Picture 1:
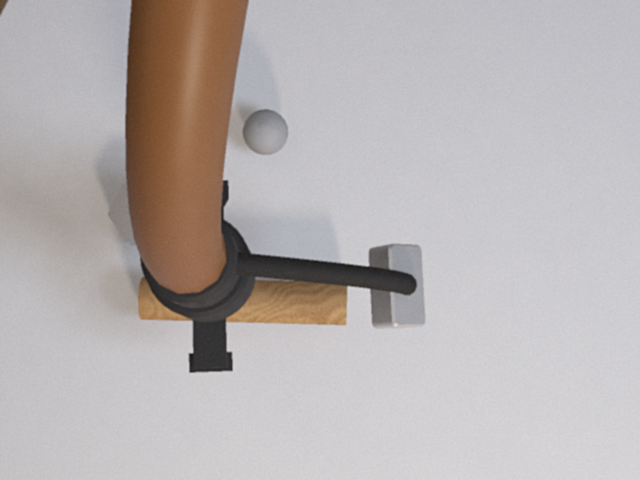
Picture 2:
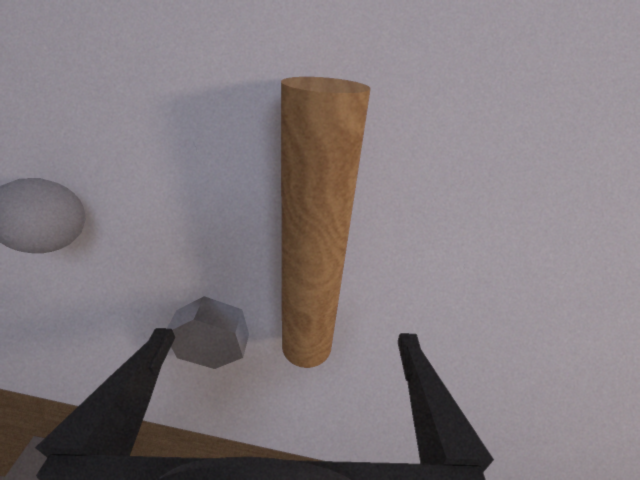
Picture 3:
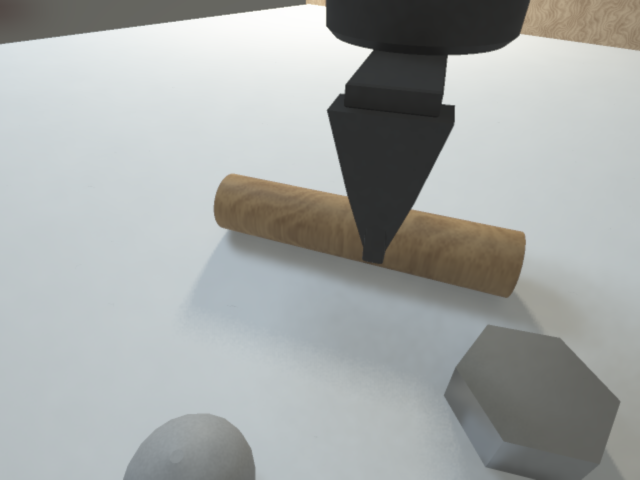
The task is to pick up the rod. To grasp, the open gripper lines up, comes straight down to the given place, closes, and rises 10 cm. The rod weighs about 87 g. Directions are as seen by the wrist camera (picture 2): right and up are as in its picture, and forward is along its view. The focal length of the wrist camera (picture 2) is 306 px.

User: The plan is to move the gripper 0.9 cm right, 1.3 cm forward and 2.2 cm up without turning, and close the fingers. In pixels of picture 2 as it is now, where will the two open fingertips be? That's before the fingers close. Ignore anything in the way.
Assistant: (205, 280) and (409, 283)

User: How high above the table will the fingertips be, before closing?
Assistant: 3.3 cm

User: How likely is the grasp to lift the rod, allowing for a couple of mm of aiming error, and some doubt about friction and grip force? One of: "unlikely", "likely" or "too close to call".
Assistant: unlikely

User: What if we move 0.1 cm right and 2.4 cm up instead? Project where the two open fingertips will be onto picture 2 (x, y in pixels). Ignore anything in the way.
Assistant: (176, 279) and (400, 283)

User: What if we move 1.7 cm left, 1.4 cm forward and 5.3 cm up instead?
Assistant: (154, 218) and (357, 221)

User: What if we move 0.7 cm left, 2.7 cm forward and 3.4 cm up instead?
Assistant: (184, 254) and (371, 258)

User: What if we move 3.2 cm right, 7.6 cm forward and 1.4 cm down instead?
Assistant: (271, 319) and (415, 322)

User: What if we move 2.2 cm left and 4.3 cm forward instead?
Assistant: (172, 311) and (343, 314)

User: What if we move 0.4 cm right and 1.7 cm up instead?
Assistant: (182, 295) and (405, 299)

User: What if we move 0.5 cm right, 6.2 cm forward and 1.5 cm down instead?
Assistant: (225, 326) and (380, 329)

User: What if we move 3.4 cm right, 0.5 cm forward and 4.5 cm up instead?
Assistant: (251, 234) and (467, 237)
